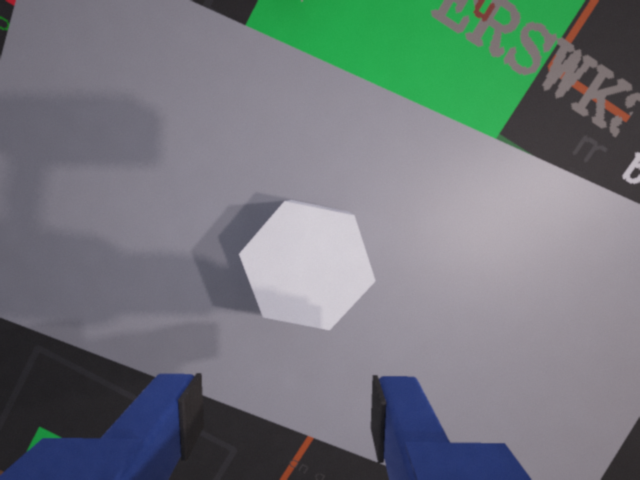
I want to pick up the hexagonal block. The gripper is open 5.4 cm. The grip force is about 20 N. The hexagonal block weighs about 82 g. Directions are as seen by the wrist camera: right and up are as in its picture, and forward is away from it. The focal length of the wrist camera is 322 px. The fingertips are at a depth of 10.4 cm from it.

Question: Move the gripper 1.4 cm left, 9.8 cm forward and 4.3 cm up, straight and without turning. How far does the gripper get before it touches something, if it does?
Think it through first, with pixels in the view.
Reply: Path of the gripper's tip: (287, 400) to (281, 253)
Height above the table: 8.5 cm to -1.8 cm
After 5.5 cm, a finger hits the hexagonal block at (368, 287).
Answer: About 5.5 cm

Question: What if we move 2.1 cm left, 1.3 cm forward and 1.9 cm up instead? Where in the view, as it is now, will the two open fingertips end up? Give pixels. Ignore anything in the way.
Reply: (158, 329) and (308, 331)

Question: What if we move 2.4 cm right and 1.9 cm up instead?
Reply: (277, 339) and (445, 341)
